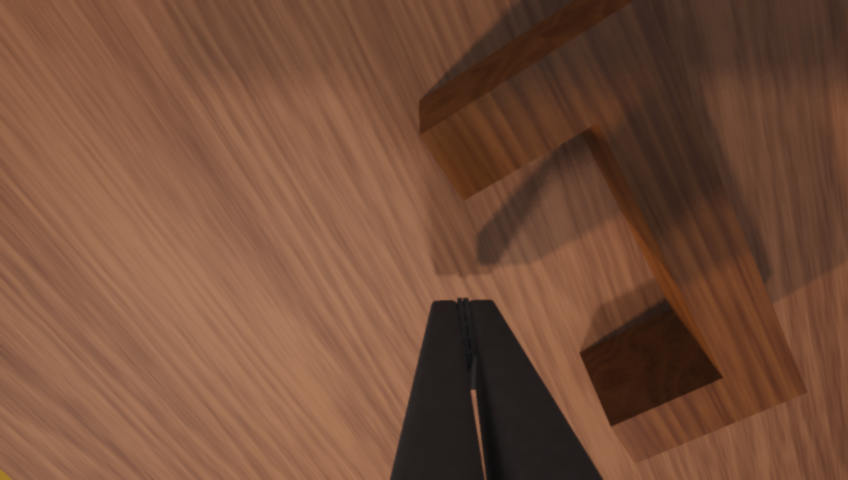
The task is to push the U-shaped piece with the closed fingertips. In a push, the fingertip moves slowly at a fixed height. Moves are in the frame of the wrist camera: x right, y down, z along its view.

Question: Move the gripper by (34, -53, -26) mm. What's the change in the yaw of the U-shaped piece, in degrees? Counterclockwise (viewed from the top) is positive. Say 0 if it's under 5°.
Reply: -23
